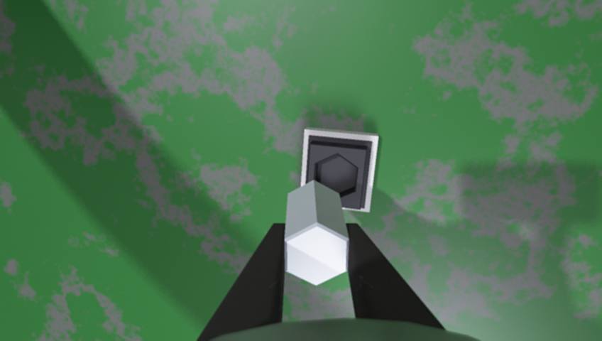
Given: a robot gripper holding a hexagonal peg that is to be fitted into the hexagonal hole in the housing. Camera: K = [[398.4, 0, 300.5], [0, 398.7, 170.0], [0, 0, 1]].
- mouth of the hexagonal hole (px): (335, 177)
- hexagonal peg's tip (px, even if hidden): (313, 206)
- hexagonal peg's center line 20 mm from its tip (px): (315, 233)
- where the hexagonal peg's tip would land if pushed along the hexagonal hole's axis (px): (327, 173)
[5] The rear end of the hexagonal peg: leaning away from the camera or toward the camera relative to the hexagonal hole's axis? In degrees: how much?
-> 1° away
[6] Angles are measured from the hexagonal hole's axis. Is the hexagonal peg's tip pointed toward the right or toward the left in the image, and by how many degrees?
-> Toward the left, 12°
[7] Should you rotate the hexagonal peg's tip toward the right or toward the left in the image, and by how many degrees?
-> Toward the right, 12°
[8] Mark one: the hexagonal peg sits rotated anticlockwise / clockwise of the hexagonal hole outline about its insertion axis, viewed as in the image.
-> anticlockwise
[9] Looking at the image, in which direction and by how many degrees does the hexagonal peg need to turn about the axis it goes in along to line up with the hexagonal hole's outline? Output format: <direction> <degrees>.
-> clockwise 3
